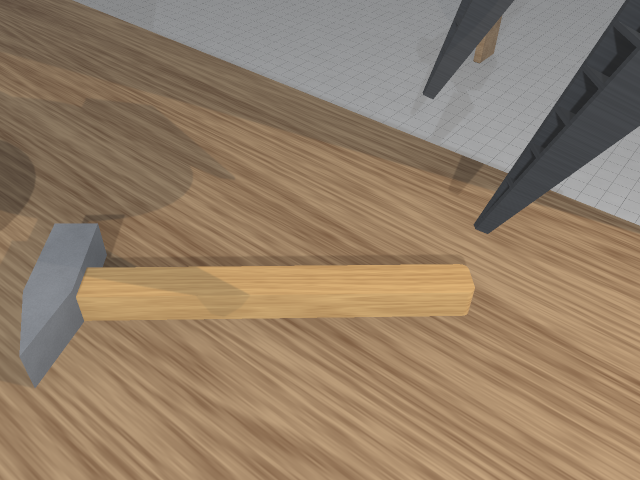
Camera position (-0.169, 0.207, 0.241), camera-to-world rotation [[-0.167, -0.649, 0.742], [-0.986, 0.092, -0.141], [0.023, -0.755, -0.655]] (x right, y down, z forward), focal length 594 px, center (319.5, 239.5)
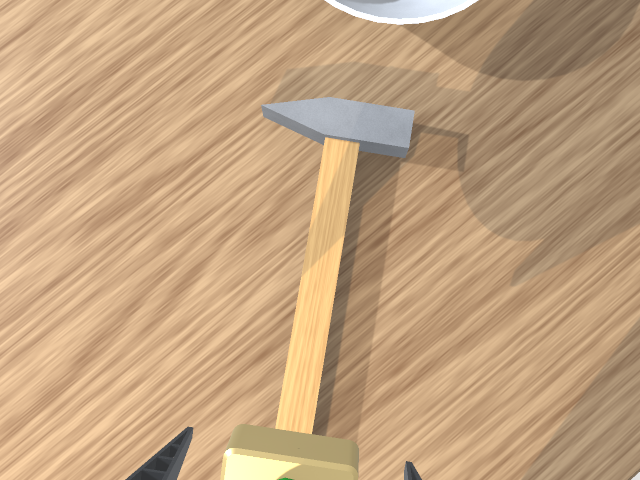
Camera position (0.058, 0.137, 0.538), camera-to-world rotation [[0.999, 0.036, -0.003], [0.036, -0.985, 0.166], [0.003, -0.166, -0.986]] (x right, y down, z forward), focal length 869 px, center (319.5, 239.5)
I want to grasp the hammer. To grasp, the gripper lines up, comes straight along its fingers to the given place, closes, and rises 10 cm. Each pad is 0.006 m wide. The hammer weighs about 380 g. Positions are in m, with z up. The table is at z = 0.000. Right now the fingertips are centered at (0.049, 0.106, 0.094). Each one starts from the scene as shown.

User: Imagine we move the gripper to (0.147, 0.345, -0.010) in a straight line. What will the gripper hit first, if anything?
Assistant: The hammer

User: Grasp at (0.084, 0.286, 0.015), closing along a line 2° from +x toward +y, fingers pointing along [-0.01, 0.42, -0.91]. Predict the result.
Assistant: It's held firmly, and lifts cleanly.
